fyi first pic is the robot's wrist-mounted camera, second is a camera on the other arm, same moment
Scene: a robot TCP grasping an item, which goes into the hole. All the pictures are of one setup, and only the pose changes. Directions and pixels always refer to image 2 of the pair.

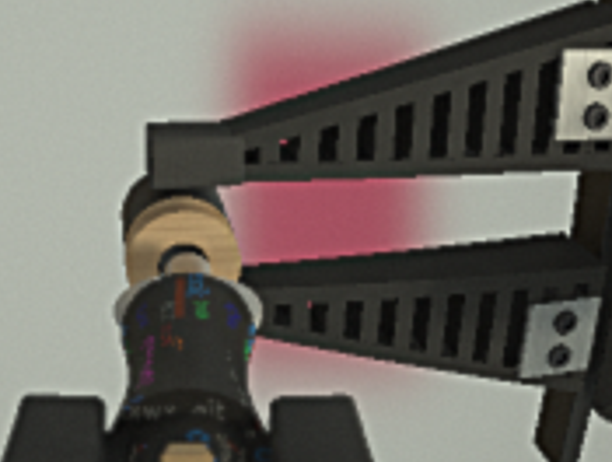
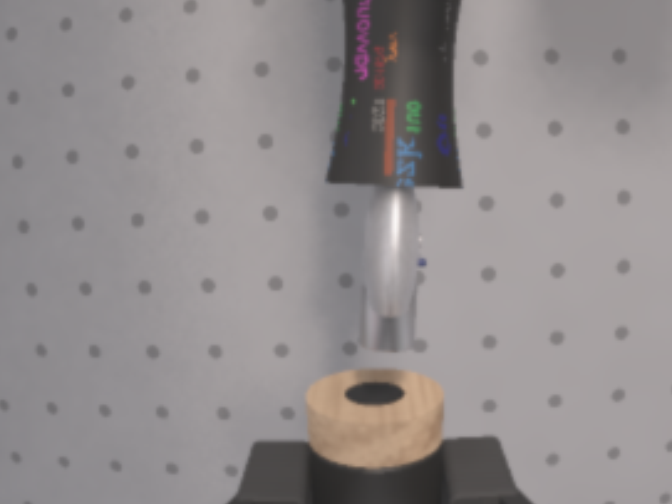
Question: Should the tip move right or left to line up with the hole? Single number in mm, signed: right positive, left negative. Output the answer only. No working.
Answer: -2
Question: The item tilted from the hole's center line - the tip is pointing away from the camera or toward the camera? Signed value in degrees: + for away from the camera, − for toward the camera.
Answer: -6
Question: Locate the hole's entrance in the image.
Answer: (374, 393)

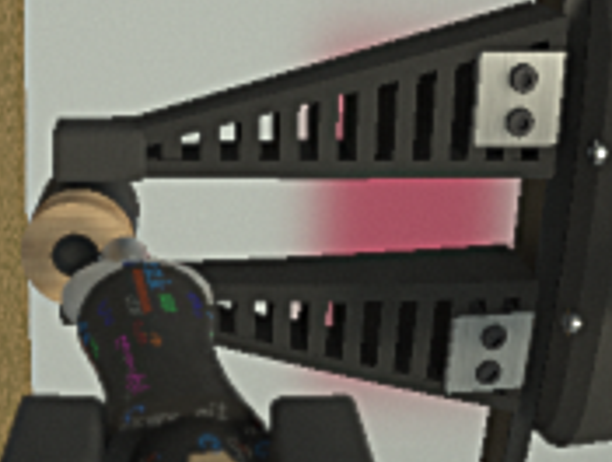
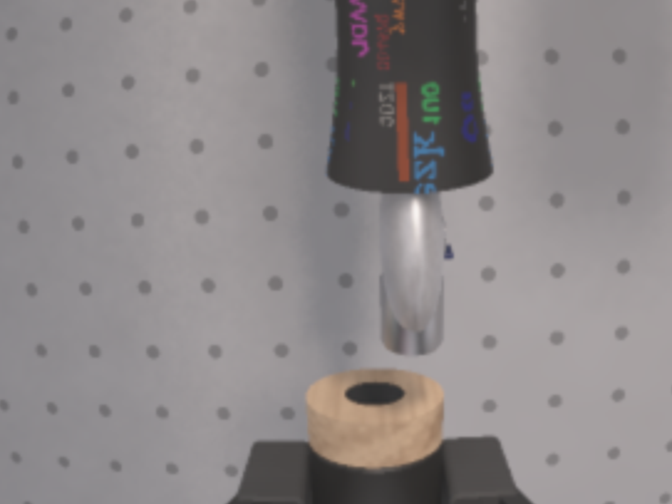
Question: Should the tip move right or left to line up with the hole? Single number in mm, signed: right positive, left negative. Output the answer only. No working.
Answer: -5
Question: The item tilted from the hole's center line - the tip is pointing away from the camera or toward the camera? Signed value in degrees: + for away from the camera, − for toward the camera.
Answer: 11
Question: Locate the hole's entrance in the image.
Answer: (374, 393)
